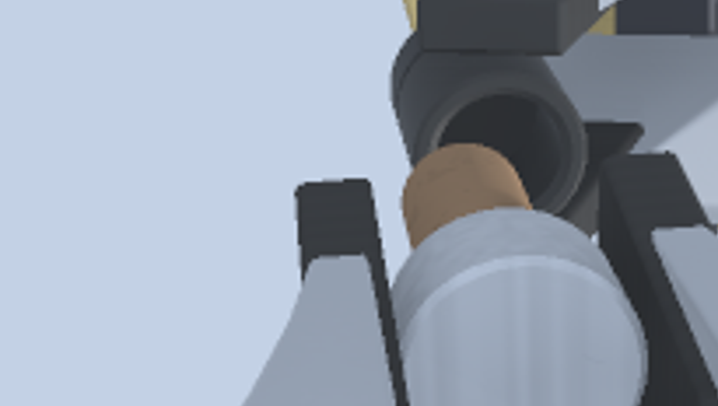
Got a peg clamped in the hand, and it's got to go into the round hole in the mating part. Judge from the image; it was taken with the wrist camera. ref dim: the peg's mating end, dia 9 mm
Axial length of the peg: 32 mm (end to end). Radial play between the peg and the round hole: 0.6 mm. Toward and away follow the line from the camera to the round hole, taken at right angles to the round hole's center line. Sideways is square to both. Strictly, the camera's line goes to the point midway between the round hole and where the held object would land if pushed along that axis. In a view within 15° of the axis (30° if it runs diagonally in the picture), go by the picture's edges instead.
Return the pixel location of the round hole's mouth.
[500, 157]
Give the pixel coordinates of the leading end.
[459, 194]
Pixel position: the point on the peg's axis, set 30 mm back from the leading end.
[516, 358]
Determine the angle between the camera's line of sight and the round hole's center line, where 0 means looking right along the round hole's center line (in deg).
19.8°
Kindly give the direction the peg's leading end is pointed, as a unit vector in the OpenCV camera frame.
[0.03, -0.41, 0.91]
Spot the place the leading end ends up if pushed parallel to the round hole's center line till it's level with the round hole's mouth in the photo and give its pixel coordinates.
[443, 150]
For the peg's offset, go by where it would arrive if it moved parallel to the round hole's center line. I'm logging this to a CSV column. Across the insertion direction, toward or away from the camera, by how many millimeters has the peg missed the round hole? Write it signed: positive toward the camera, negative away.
2
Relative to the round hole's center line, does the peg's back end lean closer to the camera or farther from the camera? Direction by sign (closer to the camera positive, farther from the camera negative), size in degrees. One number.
0.1
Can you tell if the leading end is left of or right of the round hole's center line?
Left
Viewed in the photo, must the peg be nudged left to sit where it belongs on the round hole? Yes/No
No
